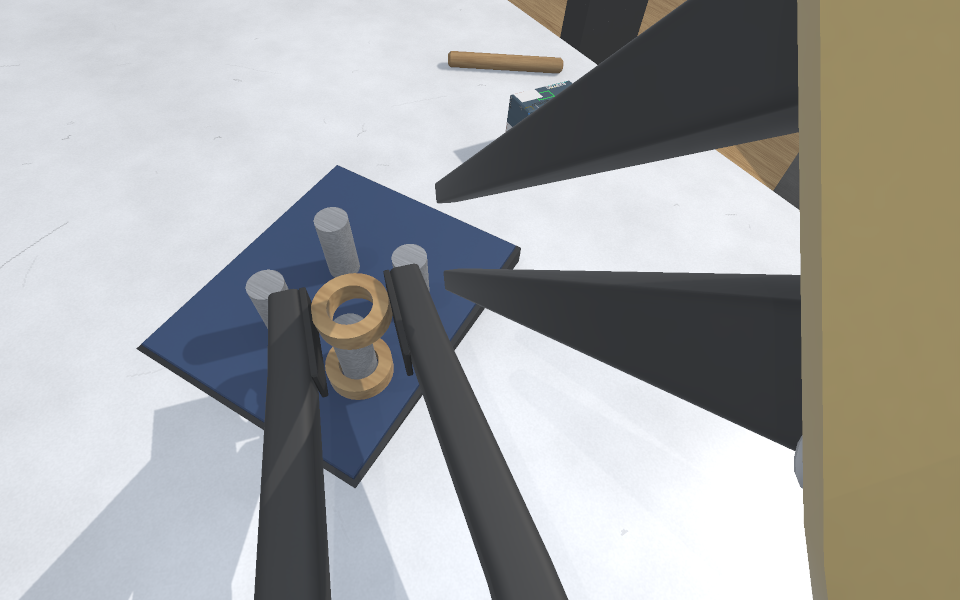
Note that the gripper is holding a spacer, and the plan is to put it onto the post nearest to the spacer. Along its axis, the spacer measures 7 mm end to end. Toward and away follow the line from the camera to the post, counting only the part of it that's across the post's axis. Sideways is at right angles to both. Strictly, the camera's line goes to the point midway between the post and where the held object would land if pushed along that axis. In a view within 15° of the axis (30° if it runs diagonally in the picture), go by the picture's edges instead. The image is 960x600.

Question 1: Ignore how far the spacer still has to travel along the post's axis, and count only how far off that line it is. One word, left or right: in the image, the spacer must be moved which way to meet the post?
left
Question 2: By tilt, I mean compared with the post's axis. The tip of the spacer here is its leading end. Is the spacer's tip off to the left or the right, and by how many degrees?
The right, 4°
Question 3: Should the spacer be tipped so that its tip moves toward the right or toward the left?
Its tip should move toward the left.
